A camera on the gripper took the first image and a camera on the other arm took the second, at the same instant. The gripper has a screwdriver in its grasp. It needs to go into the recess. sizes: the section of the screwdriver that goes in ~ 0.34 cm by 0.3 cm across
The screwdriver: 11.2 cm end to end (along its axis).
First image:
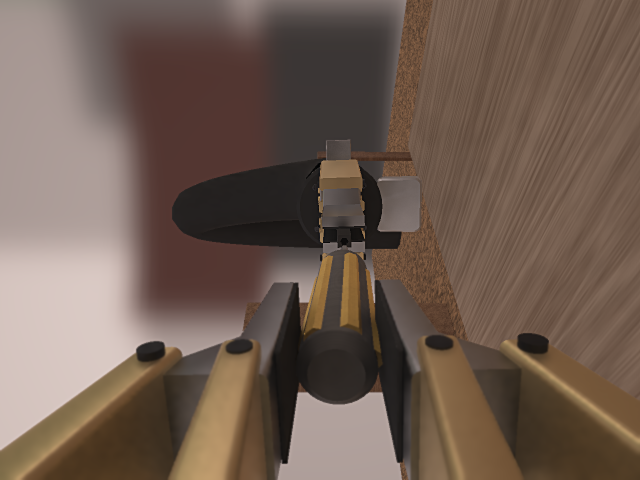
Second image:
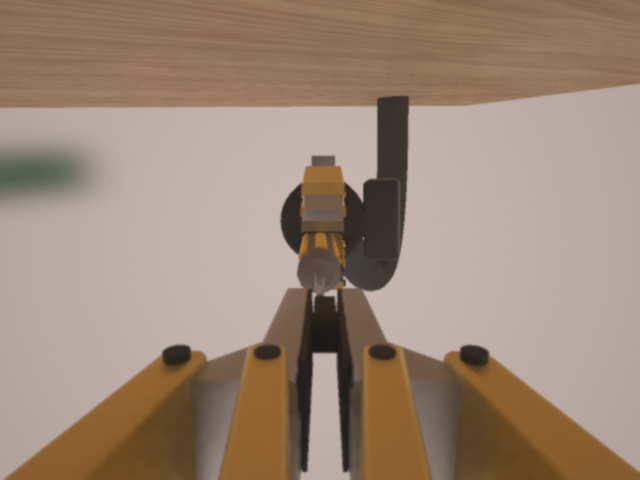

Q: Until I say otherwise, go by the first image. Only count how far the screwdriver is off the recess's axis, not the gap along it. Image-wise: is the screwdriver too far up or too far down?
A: Too far down

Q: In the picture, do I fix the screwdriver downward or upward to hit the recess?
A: Fix it upward in the picture.

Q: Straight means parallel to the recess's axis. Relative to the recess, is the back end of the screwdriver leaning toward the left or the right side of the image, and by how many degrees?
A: Toward the left side, 3 degrees

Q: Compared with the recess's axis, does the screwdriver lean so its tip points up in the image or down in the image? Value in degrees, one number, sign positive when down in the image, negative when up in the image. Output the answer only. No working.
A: -1
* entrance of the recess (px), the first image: (344, 241)
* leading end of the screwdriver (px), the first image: (344, 248)
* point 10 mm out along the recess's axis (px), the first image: (344, 245)
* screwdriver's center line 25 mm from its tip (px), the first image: (343, 263)
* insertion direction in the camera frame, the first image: [0.03, -0.22, 0.98]
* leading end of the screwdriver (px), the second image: (320, 297)
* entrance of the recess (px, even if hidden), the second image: (324, 306)
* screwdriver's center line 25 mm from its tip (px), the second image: (319, 279)
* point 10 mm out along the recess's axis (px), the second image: (324, 295)
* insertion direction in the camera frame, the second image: [-0.01, 0.20, -0.98]
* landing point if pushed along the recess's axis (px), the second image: (319, 306)
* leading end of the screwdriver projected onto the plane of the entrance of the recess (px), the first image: (344, 244)

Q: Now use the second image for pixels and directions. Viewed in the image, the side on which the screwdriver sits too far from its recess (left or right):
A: Left
